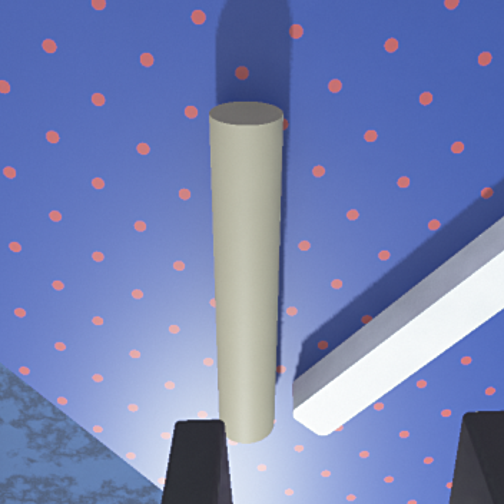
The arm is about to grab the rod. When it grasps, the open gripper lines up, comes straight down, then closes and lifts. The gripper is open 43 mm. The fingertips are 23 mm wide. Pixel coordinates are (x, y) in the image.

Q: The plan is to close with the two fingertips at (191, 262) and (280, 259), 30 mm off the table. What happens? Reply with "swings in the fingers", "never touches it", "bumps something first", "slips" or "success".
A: slips
